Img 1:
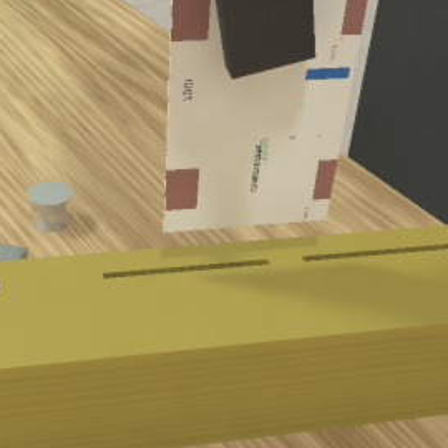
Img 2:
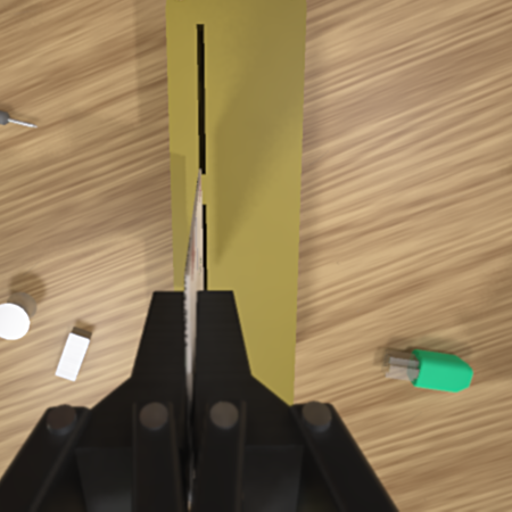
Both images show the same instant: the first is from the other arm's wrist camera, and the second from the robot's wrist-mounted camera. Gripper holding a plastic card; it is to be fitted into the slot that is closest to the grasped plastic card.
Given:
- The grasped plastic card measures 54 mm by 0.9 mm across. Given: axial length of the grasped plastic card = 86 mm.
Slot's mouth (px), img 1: (187, 268)
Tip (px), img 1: (246, 225)
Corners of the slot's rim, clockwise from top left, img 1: (102, 273), (267, 259), (270, 264), (103, 278)
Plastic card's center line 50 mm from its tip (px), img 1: (262, 80)
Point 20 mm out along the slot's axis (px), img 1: (190, 218)
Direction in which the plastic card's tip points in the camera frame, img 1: [-0.04, 0.75, 0.66]
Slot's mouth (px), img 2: (203, 270)
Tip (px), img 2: (201, 241)
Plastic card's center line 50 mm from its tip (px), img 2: (196, 311)
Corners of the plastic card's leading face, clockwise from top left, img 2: (198, 172), (201, 172), (203, 305), (200, 305)
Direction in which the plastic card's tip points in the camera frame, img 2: [0.02, -0.22, 0.98]
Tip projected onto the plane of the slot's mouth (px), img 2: (202, 227)
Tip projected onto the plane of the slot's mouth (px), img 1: (241, 263)
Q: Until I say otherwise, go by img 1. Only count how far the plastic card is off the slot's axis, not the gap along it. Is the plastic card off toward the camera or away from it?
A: away
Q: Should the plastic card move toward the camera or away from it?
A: toward
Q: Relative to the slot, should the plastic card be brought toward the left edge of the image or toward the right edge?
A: It should be brought toward the left edge.
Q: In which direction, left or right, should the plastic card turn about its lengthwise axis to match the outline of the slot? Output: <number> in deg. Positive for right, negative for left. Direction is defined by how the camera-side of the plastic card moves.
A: 0.0
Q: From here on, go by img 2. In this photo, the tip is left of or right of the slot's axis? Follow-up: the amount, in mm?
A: Left, 2 mm
